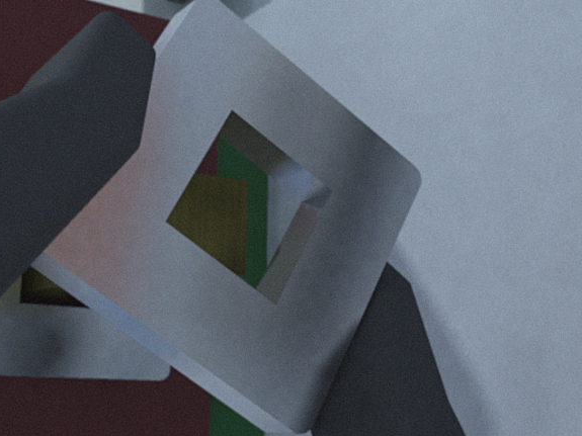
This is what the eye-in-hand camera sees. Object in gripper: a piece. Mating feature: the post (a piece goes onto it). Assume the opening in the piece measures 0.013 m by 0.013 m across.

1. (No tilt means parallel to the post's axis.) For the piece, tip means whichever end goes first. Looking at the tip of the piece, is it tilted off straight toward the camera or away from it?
Away
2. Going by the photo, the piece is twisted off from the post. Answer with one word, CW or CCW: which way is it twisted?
CW
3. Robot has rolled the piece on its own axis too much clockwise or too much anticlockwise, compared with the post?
clockwise
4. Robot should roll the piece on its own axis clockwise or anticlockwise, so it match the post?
anticlockwise
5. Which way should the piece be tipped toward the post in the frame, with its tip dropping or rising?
rising
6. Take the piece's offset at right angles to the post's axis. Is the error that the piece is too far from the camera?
No
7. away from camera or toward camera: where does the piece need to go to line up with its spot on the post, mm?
away from camera, 0.8 mm
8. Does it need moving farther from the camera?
Yes.
